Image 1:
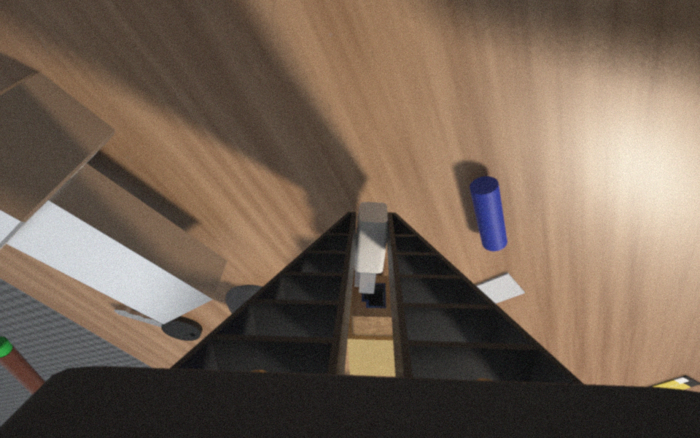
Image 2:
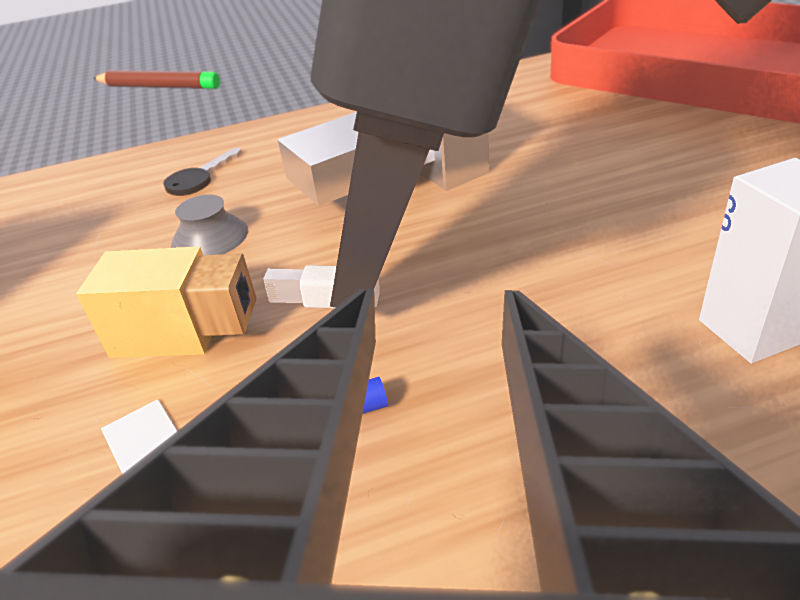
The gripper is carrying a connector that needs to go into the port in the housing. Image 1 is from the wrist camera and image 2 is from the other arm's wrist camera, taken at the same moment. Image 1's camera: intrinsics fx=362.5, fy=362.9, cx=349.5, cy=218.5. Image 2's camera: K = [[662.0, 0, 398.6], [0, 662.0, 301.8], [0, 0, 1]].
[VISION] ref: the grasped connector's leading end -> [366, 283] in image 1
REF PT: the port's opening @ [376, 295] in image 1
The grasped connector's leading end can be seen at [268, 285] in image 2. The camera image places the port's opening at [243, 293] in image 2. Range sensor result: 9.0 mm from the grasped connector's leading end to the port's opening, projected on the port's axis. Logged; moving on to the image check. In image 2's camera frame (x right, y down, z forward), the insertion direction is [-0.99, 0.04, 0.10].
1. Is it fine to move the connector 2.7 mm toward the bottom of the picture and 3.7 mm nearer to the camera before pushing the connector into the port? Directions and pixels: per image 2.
Not yet. Tilt the connector's rear end 4° toward the top of the picture, pivoting on its tip. Then make that move, and push it straight in.
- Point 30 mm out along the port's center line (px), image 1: [377, 253]
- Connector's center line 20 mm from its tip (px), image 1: [369, 253]
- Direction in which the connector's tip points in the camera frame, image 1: [-0.03, 0.75, 0.66]
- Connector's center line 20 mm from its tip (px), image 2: [317, 286]
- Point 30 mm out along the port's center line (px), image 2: [318, 290]
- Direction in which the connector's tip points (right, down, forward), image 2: [-0.99, -0.03, 0.13]
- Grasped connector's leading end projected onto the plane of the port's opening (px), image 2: [246, 286]
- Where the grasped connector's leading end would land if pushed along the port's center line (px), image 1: [366, 294]
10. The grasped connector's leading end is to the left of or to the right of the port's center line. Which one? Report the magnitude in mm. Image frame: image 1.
4.6 mm left
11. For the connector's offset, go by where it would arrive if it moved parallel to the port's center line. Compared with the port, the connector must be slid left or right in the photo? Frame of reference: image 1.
Right
